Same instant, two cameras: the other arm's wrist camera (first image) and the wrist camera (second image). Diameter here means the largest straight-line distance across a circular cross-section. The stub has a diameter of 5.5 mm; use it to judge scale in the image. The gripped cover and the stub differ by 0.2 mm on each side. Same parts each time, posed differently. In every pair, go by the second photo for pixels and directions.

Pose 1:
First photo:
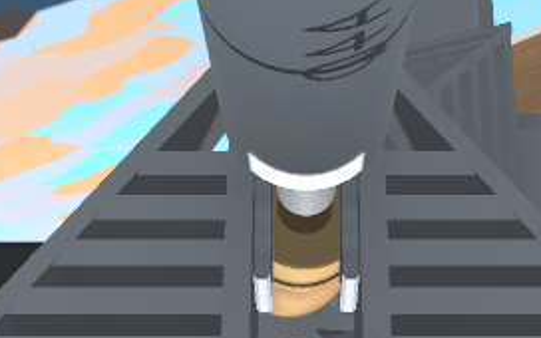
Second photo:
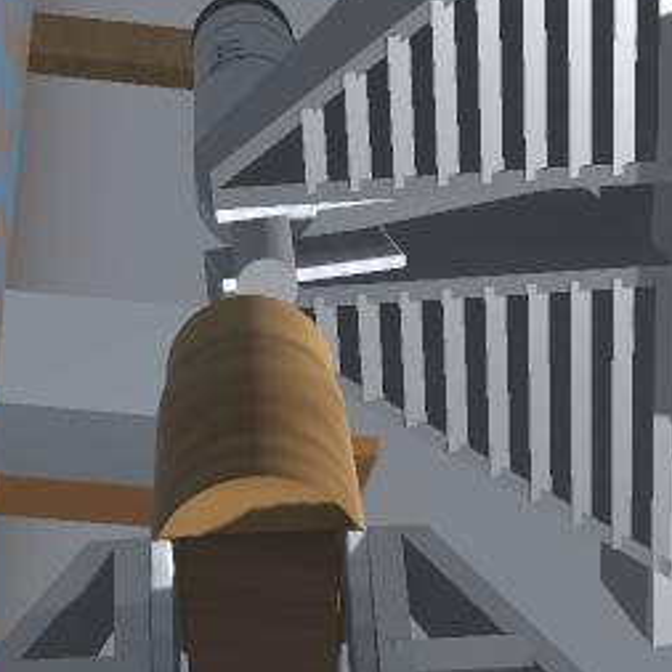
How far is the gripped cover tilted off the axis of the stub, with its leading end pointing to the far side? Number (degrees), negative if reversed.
2.5
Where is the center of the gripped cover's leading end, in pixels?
(249, 373)
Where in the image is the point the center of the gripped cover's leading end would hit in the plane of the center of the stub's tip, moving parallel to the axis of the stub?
(243, 289)

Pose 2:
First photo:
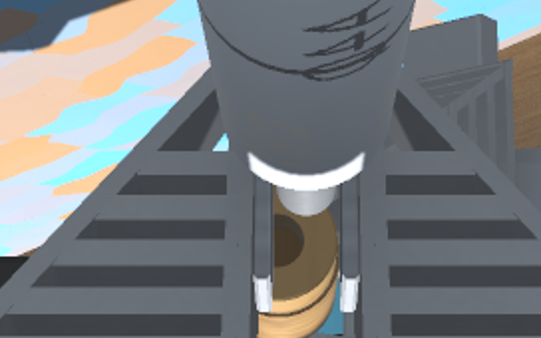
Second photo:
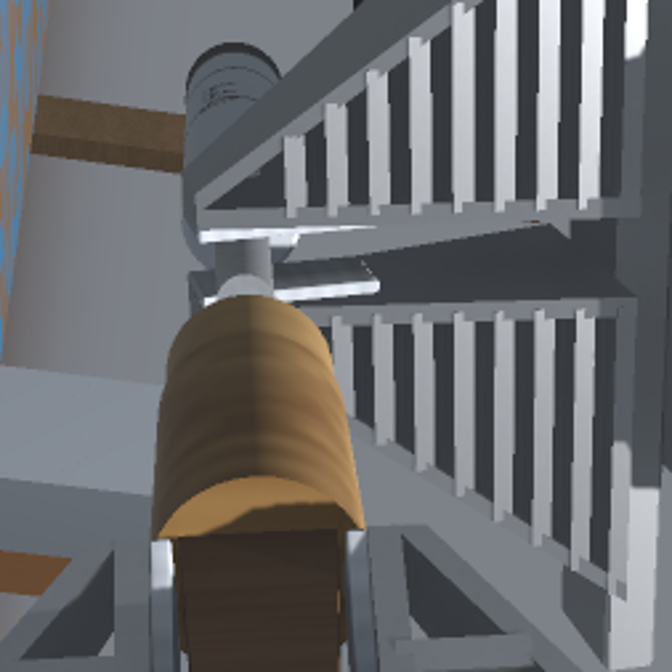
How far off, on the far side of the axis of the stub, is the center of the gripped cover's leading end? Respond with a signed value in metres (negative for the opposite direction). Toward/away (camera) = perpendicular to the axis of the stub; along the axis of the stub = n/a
-0.003
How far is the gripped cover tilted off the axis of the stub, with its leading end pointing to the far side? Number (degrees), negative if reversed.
0.0
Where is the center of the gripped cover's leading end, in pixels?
(249, 373)
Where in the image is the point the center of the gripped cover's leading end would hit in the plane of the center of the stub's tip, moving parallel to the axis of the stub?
(244, 269)

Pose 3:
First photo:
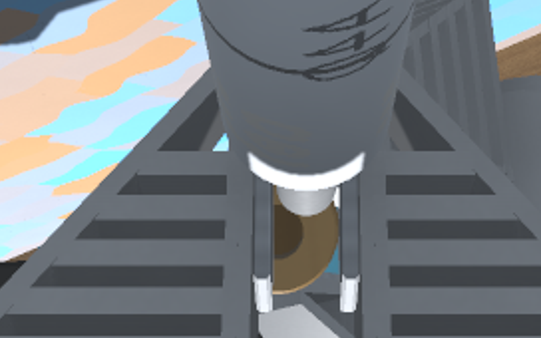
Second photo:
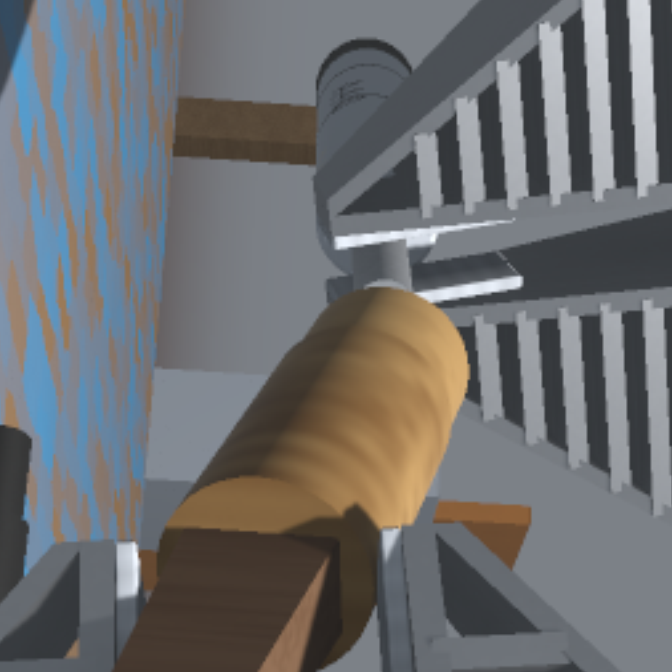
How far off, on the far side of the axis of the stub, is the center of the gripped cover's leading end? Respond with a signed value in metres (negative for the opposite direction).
-0.003
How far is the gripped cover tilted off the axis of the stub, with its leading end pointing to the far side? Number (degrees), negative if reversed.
0.0
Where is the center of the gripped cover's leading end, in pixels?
(386, 365)
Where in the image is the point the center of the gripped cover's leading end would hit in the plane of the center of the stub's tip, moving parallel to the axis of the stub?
(379, 274)

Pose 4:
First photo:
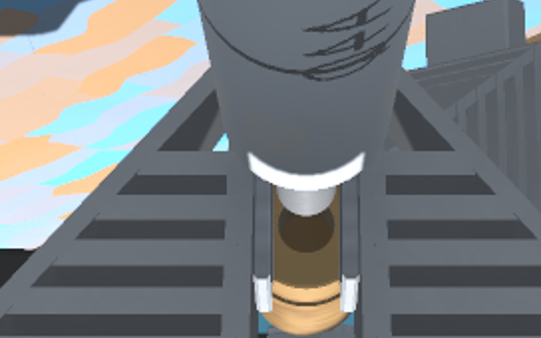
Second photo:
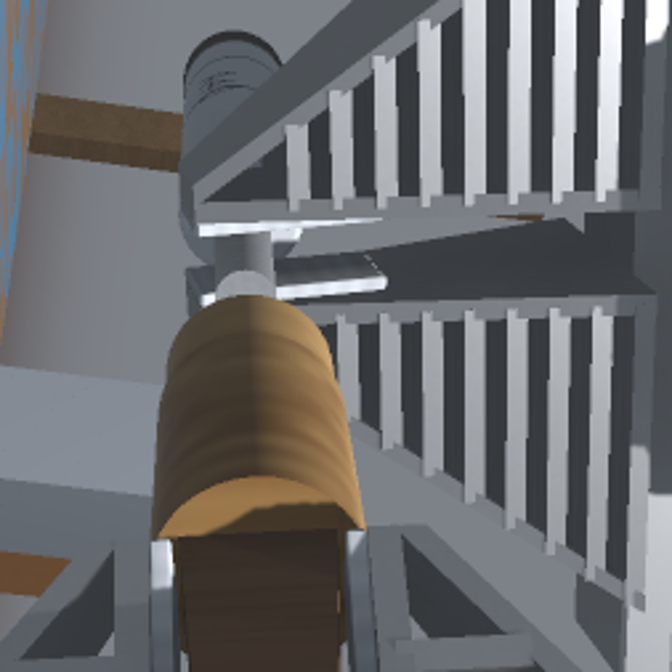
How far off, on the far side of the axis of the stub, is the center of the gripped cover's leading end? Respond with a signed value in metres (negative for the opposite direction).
0.000
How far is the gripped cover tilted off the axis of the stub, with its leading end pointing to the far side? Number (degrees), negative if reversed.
0.0
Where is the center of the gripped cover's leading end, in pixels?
(249, 373)
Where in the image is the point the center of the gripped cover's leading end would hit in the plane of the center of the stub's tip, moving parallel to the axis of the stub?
(245, 300)
